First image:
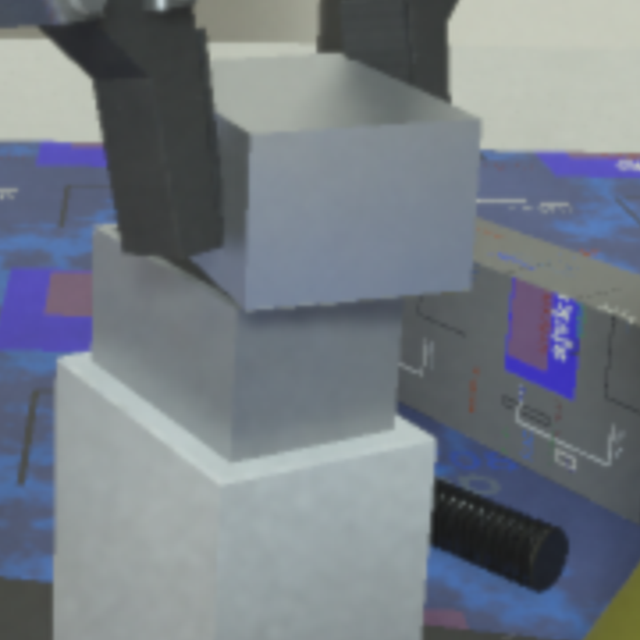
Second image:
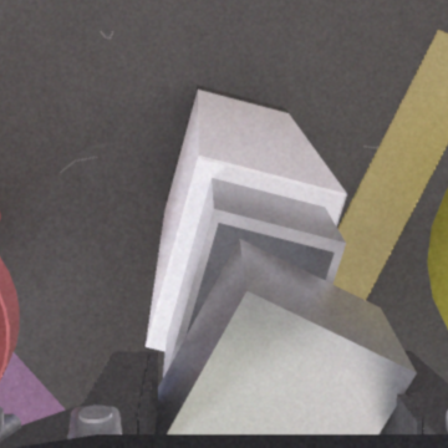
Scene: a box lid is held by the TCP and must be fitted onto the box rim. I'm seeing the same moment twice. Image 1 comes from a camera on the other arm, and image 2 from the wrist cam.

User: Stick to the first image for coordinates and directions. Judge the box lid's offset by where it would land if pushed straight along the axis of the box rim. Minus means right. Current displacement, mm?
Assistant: -7.0 mm
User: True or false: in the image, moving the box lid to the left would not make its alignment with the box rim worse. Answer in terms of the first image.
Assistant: True
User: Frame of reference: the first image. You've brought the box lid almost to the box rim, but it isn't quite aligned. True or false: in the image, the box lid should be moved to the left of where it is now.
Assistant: True
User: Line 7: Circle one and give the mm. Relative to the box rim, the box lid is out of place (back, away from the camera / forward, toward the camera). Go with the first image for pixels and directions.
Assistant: Forward, toward the camera, 5.0 mm
